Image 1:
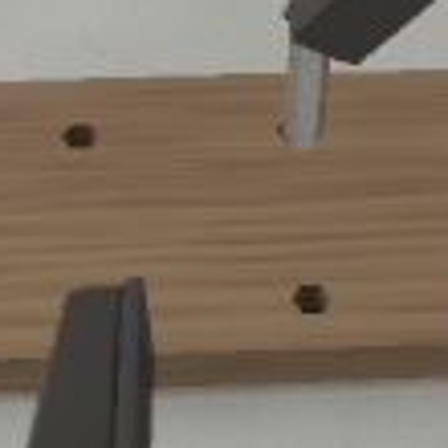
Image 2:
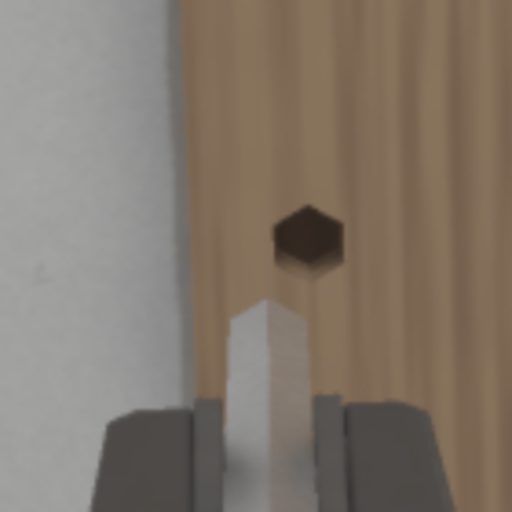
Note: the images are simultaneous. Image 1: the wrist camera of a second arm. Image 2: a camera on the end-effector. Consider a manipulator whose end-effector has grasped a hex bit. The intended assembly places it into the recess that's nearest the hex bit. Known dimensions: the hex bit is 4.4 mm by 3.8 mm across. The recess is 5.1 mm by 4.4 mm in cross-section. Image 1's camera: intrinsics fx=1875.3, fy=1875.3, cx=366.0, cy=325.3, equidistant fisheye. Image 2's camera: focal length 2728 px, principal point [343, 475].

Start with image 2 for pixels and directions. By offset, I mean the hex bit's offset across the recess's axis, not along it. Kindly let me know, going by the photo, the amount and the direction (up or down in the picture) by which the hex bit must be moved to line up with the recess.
Down, 2.8 mm
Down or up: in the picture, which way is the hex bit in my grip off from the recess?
up
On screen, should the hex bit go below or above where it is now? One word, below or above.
below
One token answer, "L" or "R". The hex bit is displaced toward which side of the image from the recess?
L
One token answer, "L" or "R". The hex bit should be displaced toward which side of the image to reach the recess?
R
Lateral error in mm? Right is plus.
-2.8 mm
